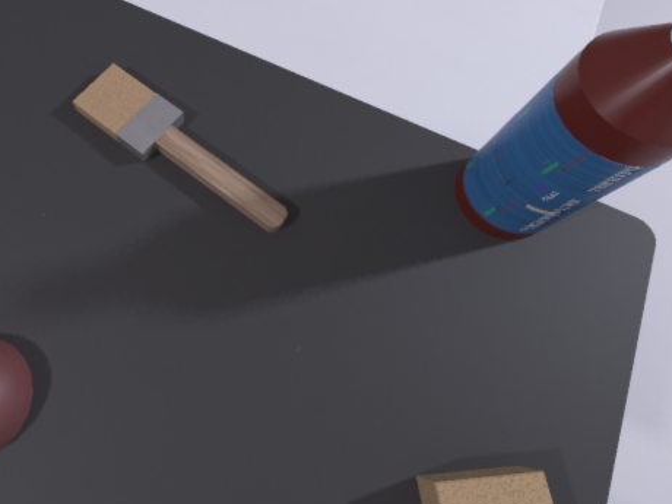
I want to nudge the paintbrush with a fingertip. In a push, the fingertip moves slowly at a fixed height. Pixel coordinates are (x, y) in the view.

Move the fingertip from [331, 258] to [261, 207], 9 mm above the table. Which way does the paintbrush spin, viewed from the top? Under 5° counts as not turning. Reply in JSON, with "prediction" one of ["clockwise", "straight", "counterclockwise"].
{"prediction": "straight"}
